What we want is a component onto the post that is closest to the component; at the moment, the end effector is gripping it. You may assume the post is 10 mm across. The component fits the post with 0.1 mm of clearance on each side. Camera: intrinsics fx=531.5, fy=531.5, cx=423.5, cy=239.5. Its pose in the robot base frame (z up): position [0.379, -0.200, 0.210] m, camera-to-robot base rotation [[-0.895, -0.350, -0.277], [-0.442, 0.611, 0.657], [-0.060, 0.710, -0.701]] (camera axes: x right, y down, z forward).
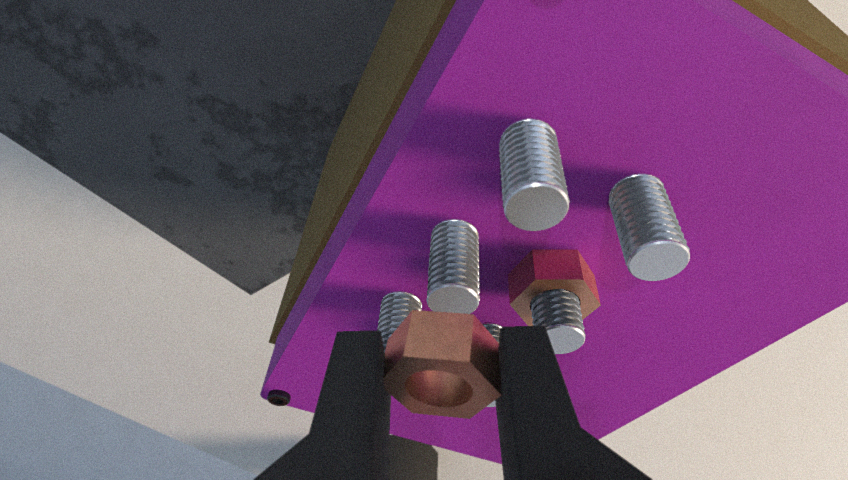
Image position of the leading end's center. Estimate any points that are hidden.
(444, 342)

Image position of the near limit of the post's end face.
(453, 285)

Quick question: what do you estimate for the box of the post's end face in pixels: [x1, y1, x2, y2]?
[426, 285, 478, 318]

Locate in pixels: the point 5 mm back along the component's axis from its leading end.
(441, 369)

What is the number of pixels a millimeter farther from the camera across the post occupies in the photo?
3.4

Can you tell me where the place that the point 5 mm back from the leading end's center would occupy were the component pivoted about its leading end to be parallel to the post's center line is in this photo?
(443, 369)

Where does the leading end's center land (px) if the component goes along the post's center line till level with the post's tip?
(447, 284)

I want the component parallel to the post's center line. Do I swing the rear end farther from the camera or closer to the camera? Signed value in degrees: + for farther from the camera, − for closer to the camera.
+1

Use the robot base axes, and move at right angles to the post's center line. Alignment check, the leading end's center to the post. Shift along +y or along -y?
+y

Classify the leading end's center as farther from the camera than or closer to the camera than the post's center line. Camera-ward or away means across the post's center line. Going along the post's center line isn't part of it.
Closer

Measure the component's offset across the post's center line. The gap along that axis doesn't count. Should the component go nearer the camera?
No

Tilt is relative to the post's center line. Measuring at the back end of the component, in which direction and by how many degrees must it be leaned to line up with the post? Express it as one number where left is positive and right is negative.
-4°

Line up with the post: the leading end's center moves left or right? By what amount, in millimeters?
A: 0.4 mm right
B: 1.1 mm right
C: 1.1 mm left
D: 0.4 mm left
B

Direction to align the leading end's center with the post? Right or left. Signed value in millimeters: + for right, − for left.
+1.1

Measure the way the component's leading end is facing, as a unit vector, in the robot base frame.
[-0.08, -0.02, -1.00]

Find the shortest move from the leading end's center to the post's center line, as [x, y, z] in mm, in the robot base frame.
[-3.3, 4.0, 0.0]
